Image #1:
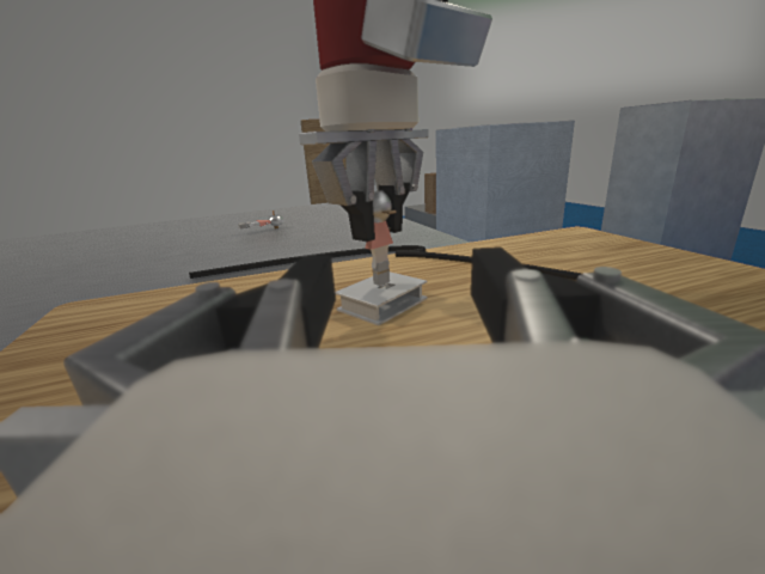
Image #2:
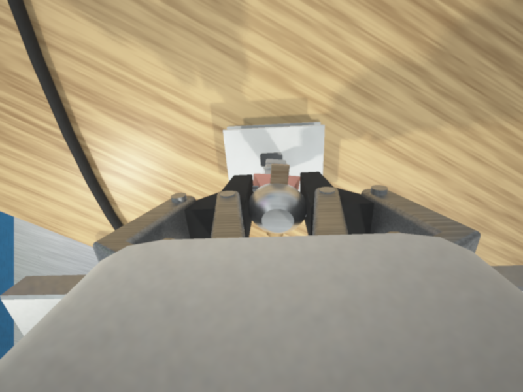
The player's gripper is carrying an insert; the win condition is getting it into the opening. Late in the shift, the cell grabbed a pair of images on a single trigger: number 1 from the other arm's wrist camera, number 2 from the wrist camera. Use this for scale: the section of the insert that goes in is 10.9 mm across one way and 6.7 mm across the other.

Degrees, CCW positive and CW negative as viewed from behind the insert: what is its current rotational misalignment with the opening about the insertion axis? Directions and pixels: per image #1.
-6°
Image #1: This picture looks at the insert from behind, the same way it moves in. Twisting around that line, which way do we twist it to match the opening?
Counterclockwise.
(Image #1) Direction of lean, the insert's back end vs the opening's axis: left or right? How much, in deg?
0°
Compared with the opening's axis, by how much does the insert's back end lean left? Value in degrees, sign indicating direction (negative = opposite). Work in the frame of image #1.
0
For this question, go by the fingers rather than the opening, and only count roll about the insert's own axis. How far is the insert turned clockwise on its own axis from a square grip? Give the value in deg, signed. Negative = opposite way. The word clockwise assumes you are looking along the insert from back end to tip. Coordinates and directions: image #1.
6
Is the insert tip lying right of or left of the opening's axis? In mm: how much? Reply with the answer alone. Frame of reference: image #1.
3 mm left
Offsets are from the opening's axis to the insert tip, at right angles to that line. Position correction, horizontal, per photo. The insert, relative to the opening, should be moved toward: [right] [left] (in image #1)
Right
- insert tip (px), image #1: (381, 282)
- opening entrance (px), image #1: (386, 286)
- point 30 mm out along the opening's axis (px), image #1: (384, 245)
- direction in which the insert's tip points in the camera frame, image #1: [0.06, 0.93, 0.36]
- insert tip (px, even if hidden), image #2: (275, 165)
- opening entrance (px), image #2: (271, 159)
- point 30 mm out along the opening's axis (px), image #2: (270, 177)
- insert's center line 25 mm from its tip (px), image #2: (276, 180)
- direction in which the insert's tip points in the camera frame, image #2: [0.03, -0.39, 0.92]
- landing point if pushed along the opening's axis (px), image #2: (275, 163)
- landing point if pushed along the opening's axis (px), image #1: (381, 286)
